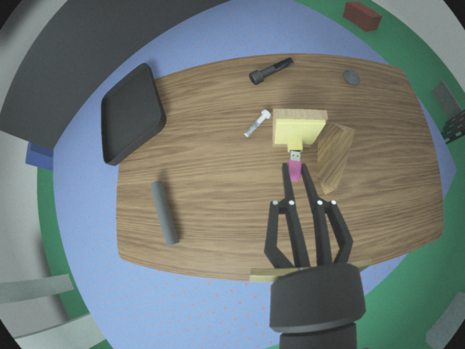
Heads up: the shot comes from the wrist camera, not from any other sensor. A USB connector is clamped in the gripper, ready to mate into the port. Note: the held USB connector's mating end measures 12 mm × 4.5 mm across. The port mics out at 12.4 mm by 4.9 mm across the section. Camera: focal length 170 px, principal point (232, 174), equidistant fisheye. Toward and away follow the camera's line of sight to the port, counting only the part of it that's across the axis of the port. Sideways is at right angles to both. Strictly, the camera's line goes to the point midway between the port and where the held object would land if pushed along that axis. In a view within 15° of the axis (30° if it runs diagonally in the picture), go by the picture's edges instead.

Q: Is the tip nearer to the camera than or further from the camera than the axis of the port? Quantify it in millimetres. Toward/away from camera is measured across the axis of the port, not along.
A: Can't tell exactly from this view: probably between 4.0 mm nearer and 12.0 mm further. I'd look again from closer, or from another side.
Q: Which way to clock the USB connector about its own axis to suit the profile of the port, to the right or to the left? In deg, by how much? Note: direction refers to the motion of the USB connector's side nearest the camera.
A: Can't tell exactly from this view: probably between 46° left and 3° right. I'd look again from closer, or from another side.
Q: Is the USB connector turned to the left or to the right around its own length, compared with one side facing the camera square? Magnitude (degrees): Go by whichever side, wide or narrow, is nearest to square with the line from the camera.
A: Can't tell exactly from this view: probably between 2° left and 46° right. I'd look again from closer, or from another side.
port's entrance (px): (295, 150)
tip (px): (295, 151)
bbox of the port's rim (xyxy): [290, 150, 300, 151]
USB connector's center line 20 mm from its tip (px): (294, 167)
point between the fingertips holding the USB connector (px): (293, 166)
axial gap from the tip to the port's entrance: 1.7 mm
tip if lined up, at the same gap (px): (295, 152)
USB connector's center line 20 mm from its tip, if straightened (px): (296, 167)
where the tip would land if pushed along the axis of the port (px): (295, 150)
